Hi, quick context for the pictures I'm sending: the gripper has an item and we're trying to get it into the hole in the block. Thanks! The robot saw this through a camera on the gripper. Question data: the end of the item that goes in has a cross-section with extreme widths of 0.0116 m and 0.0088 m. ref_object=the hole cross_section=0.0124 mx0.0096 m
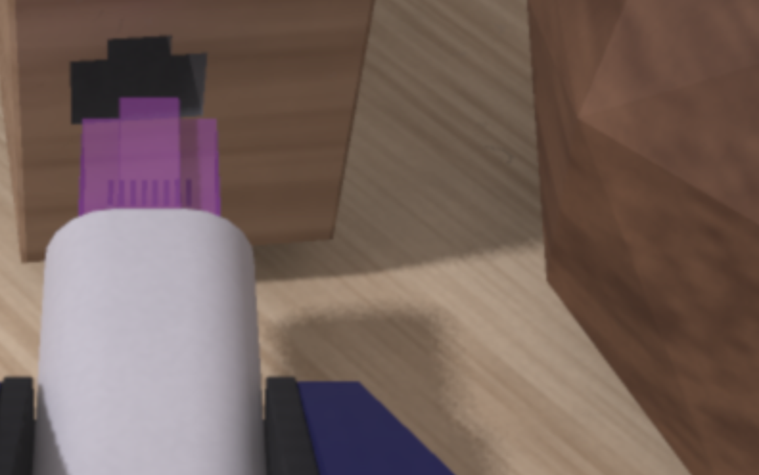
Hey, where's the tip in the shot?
[149, 147]
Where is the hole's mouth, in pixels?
[138, 89]
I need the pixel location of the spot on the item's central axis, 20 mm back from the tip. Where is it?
[149, 306]
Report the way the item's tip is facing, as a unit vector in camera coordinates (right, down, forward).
[0.00, -0.77, 0.64]
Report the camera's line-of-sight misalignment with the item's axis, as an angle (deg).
39
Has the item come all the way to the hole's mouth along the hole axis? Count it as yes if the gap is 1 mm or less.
no
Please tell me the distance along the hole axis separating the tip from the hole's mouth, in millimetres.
7.7
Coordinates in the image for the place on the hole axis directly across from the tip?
[149, 146]
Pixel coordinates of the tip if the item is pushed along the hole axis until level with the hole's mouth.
[138, 89]
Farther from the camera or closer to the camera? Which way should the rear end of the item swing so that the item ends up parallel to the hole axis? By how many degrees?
5° farther
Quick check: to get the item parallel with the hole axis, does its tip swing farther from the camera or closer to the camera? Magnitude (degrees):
5° closer
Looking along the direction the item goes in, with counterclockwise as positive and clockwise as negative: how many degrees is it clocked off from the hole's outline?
2°
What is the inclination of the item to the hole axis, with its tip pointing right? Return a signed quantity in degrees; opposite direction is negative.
7
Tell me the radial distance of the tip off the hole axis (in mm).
0.0
